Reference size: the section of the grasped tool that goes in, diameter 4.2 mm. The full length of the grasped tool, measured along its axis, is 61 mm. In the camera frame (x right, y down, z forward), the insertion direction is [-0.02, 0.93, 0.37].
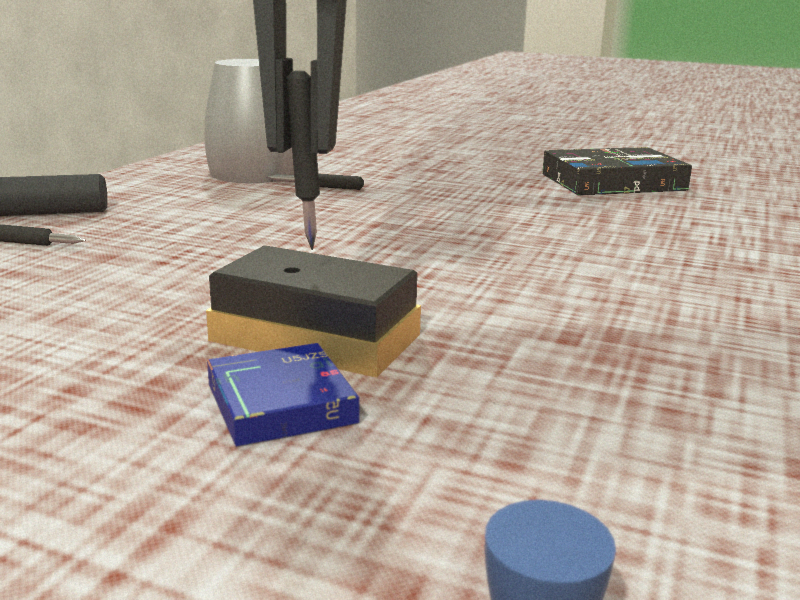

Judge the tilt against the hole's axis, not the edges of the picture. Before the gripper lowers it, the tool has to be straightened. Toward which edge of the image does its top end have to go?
Right
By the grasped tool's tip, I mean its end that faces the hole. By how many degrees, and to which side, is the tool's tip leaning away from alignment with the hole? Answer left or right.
3 degrees, right
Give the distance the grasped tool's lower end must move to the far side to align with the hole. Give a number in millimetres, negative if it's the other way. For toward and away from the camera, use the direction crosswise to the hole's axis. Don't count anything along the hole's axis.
3.7
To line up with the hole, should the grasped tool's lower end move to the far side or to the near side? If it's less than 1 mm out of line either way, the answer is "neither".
far side
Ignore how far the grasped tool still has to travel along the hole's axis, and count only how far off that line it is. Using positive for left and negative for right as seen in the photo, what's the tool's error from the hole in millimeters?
-7.3 mm
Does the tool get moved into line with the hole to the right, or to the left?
left
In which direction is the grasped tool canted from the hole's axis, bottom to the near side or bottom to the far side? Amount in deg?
1° to the near side
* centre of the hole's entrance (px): (291, 270)
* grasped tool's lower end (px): (312, 249)
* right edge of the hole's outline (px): (300, 270)
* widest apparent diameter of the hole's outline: 17 px
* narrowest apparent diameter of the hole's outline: 6 px
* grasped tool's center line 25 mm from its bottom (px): (306, 179)
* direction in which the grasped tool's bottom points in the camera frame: [0.04, 0.93, 0.37]
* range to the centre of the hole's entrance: 30.0 cm
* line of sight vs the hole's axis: 70°
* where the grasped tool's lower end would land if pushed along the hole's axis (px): (312, 273)
